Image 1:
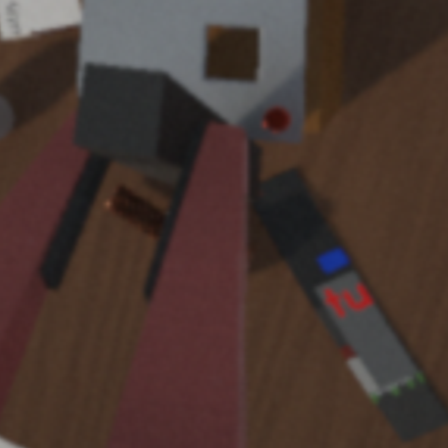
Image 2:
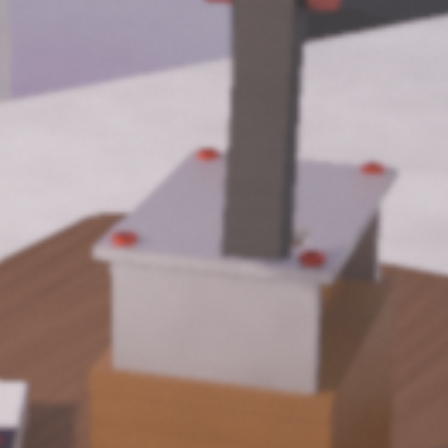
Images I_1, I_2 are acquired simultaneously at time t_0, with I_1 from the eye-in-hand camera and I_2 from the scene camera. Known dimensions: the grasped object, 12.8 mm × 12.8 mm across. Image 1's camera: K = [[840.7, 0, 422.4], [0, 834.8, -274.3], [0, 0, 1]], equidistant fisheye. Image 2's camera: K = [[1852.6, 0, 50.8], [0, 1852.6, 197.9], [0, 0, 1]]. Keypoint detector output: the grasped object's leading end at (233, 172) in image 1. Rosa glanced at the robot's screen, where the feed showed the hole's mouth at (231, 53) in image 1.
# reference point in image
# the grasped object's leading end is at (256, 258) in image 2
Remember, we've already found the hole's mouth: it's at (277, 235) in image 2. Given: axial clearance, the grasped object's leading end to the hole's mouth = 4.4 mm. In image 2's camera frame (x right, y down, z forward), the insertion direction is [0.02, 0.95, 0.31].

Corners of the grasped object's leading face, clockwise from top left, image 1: (208, 143), (262, 147), (258, 201), (203, 196)
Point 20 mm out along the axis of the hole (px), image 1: (211, 55)
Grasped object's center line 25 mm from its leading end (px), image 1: (205, 157)
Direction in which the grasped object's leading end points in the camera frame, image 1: [0.01, 0.60, 0.80]
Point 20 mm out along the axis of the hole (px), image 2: (279, 152)
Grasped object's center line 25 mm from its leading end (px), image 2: (263, 142)
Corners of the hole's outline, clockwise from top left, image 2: (256, 224), (311, 229), (299, 247), (242, 241)
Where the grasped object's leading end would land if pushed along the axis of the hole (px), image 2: (256, 277)
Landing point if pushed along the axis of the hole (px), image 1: (236, 169)
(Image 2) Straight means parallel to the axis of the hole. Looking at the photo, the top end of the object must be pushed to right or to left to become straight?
left
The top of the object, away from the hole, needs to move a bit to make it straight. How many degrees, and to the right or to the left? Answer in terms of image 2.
2° to the left
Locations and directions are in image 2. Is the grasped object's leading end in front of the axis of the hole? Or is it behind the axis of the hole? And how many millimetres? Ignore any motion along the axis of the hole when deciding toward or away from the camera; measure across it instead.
27.4 mm in front
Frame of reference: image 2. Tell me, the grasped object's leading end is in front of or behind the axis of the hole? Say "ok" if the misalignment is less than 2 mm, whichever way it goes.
In front
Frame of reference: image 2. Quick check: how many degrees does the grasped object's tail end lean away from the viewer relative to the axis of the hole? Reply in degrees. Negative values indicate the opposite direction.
16
